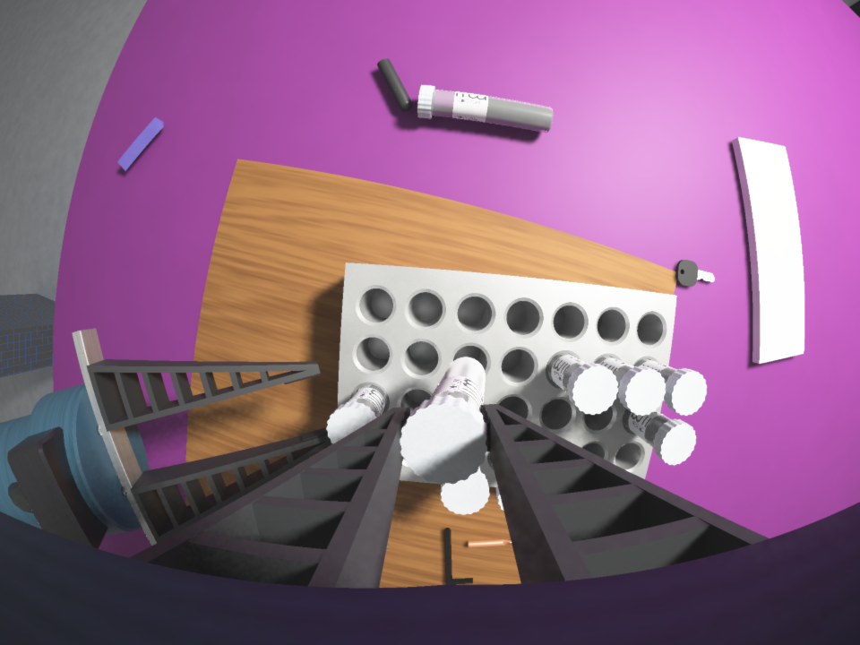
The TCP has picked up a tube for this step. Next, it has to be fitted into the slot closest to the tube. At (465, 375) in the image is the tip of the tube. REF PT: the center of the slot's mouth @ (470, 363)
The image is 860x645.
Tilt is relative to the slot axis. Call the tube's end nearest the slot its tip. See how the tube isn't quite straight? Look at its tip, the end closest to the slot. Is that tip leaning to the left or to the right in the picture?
Right
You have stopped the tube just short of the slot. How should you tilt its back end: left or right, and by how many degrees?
Right, 7°
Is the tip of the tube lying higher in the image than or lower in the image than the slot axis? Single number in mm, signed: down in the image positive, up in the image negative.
0
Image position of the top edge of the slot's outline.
(470, 346)
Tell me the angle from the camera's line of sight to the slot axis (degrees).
11°
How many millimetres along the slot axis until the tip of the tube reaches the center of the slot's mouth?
Hard to tell from nearly end-on: roughly 22 to 46 mm. A side view would help.
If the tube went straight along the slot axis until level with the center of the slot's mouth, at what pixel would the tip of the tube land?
(462, 363)
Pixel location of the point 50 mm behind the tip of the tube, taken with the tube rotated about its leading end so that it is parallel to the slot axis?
(473, 404)
